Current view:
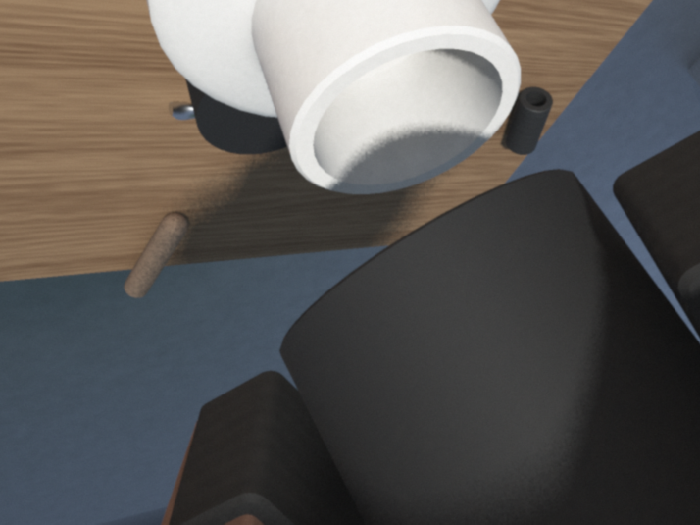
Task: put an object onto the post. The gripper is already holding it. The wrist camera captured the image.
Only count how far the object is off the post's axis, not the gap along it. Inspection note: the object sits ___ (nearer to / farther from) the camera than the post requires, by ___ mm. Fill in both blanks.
Nearer to, 2.0 mm

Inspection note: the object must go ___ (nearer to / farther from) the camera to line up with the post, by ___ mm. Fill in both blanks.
Farther from, 2.0 mm

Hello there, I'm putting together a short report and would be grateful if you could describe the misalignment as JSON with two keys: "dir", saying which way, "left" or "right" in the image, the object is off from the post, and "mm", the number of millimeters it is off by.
{"dir": "left", "mm": 4.4}

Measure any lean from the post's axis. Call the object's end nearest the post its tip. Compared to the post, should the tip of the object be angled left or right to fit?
Right.

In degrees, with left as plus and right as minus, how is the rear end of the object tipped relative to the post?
-8°

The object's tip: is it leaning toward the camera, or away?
toward

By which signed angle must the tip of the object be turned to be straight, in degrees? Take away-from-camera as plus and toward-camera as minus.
+12°

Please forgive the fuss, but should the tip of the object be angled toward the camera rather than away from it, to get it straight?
No
